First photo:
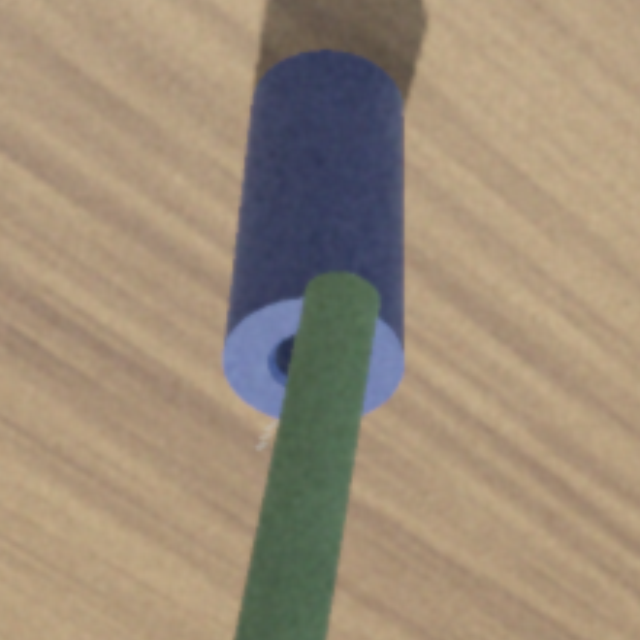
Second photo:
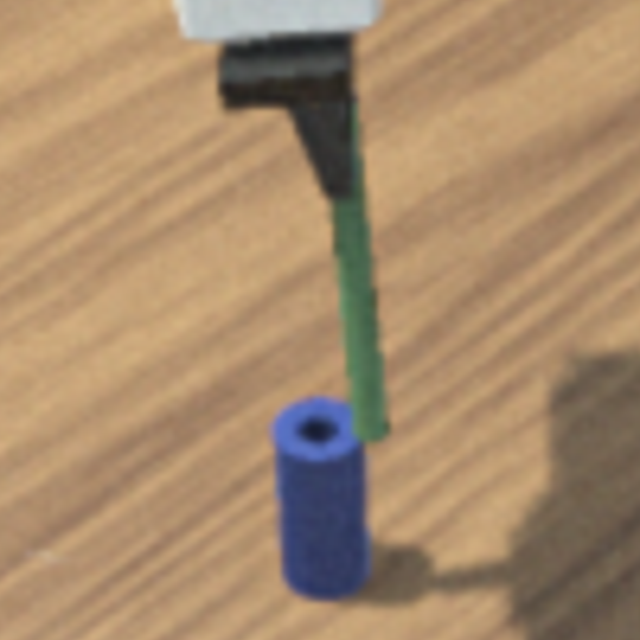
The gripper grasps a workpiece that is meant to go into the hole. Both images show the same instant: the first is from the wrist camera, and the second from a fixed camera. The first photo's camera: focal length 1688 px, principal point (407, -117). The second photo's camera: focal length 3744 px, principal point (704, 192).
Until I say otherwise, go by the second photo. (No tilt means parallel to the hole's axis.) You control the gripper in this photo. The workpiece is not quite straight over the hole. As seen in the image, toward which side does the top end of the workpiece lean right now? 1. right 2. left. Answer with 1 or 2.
2
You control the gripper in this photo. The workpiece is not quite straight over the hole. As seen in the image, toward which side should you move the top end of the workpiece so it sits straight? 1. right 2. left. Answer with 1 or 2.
1
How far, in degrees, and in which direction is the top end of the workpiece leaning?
3° to the left
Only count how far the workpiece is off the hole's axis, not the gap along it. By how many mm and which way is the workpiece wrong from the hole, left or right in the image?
8.3 mm right
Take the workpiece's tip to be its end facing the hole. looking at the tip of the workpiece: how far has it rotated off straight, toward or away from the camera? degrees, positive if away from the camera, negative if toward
-7°
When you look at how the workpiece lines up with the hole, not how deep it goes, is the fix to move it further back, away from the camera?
Yes
